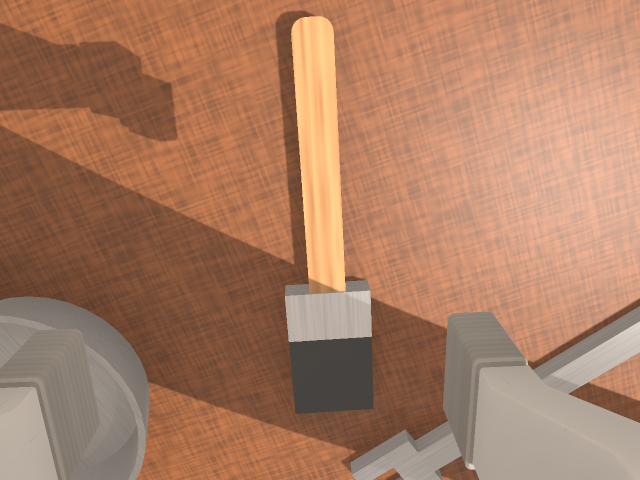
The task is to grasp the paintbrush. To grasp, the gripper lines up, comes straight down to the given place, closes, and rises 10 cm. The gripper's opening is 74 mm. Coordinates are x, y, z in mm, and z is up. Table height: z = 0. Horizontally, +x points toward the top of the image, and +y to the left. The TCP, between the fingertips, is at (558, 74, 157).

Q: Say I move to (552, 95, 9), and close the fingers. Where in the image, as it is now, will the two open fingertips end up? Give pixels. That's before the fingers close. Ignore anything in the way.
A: (165, 209) and (321, 203)

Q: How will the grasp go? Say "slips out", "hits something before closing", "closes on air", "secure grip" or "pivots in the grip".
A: hits something before closing
